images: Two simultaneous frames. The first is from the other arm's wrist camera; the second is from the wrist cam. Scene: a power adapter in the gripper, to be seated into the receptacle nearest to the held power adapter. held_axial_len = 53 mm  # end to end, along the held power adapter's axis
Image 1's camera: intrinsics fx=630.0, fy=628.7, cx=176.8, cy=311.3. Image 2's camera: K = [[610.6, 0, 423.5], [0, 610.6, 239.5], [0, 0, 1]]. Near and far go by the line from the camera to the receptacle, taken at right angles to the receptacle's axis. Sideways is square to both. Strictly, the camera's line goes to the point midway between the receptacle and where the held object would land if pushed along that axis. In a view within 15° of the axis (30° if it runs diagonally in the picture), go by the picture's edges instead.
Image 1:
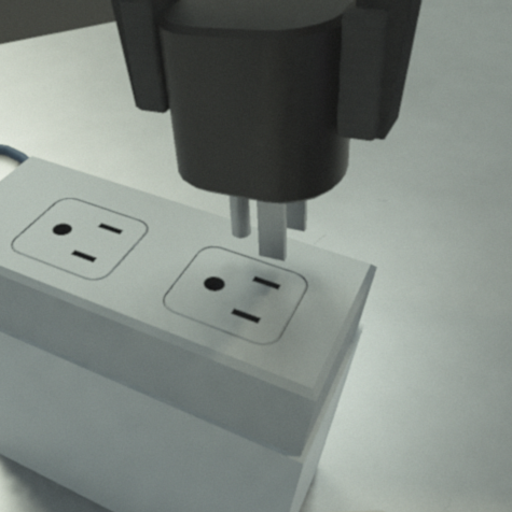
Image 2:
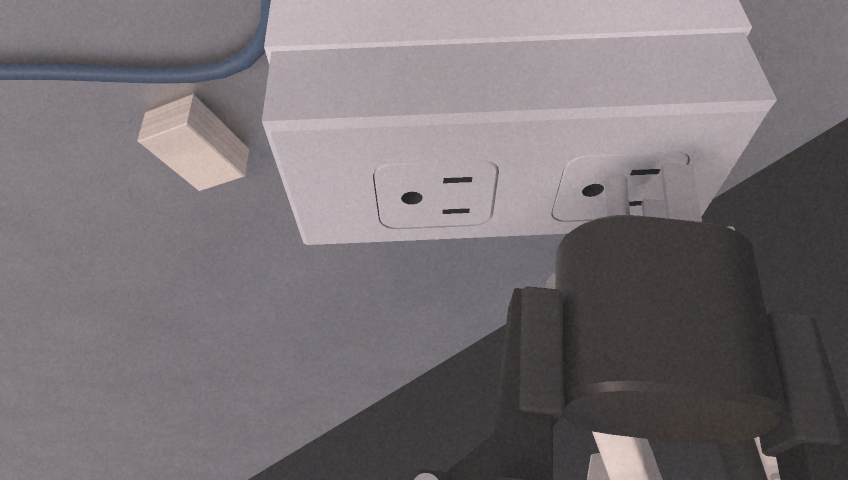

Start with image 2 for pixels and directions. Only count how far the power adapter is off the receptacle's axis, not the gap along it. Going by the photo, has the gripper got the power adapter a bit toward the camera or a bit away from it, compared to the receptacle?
A bit toward the camera, 11.3 mm.
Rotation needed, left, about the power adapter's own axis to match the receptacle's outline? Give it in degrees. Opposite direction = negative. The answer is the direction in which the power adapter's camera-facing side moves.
2
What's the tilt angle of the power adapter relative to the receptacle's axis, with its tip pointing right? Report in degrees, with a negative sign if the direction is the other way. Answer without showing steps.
8
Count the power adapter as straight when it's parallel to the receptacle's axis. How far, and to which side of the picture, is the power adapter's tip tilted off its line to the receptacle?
8° to the right
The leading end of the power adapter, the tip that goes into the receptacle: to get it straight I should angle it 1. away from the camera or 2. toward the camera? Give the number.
2
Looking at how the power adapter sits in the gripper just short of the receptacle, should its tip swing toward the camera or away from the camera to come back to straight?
Its tip should swing 4° toward the camera.
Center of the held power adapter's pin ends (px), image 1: [263, 238]
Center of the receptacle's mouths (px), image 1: [236, 291]
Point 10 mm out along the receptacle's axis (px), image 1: [240, 260]
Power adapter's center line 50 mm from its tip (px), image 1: [255, 22]
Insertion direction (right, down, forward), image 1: [-0.01, 0.70, 0.71]
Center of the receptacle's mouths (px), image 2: [616, 189]
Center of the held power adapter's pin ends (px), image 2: [642, 181]
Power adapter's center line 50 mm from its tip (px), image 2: [664, 403]
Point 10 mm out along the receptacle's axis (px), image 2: [625, 223]
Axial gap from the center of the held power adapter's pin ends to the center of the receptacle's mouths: 7.5 mm
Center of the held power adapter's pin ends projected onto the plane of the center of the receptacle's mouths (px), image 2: [634, 155]
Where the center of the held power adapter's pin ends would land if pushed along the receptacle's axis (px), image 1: [260, 262]
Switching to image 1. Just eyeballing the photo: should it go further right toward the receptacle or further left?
It should go further left.
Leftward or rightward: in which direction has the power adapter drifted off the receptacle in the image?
Rightward
